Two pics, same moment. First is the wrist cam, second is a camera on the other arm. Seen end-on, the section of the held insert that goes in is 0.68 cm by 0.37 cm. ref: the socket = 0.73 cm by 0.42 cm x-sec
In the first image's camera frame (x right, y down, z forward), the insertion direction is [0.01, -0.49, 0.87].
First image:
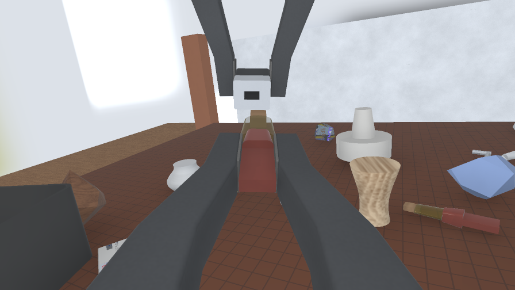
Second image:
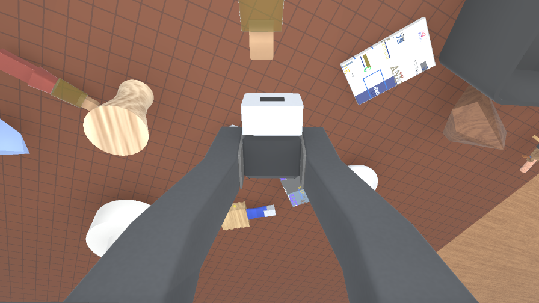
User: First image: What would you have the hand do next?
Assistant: Shift the held insert 3.3 mm to the left and 4.4 mm toward the viewer. Then slide it straight in.
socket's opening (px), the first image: (251, 95)
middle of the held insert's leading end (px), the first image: (258, 113)
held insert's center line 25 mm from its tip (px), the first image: (258, 139)
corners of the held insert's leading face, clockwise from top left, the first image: (251, 109), (265, 110), (264, 116), (251, 116)
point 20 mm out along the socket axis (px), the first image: (250, 111)
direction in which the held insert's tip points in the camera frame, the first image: [0.01, -0.49, 0.87]
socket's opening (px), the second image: (272, 99)
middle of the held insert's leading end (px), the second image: (261, 59)
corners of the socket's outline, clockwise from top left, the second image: (260, 97), (284, 97), (284, 101), (259, 101)
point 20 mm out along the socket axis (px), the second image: (272, 26)
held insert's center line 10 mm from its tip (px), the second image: (261, 22)
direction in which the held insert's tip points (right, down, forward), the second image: [0.00, 0.90, 0.43]
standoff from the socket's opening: 10.8 mm
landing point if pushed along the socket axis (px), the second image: (262, 95)
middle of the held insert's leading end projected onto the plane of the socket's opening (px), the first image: (258, 104)
